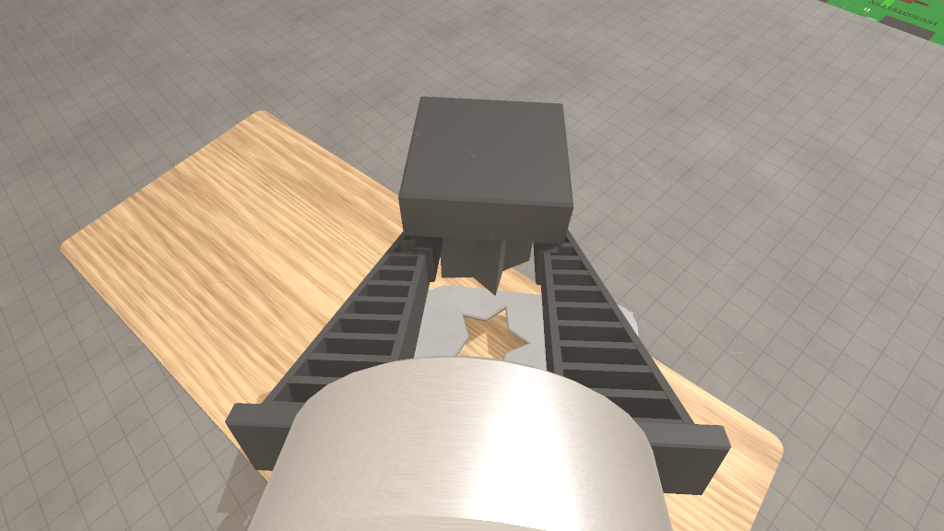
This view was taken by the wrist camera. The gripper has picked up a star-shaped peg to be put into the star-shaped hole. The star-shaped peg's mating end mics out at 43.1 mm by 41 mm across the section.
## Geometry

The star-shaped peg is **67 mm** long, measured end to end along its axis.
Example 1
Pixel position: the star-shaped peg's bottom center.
[482, 257]

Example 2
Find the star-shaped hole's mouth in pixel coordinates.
[489, 338]

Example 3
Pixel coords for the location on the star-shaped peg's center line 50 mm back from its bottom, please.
[486, 180]

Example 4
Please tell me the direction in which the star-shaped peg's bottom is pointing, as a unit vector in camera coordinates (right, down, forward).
[-0.02, 0.60, 0.80]

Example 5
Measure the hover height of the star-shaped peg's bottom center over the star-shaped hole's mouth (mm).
90 mm

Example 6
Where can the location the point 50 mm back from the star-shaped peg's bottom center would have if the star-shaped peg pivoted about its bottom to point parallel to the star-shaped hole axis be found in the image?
[478, 188]

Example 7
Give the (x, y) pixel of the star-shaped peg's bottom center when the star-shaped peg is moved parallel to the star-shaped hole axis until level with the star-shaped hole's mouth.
[486, 332]

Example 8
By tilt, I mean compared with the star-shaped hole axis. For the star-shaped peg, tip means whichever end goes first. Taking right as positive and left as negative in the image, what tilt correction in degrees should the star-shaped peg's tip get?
4.0°

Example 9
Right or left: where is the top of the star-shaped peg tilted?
right

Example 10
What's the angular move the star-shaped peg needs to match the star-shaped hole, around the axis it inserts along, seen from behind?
5.2 degrees clockwise

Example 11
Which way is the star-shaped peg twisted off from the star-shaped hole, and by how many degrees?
Counterclockwise, 5.2°

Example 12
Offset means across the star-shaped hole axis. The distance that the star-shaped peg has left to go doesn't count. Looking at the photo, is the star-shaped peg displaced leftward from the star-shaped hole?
Yes

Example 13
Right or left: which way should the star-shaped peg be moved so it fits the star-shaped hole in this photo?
right

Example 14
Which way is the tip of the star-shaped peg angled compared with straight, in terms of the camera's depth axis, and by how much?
Toward the camera, 5.1°

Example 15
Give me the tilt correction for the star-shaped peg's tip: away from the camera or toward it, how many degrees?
Away from the camera, 5.1°

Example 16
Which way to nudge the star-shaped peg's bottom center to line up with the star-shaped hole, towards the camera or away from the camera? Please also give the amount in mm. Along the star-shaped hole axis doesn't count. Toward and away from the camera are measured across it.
Towards, 4 mm

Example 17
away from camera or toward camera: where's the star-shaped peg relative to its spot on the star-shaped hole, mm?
away from camera, 4 mm

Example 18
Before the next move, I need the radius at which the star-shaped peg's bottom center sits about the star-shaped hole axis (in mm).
4 mm
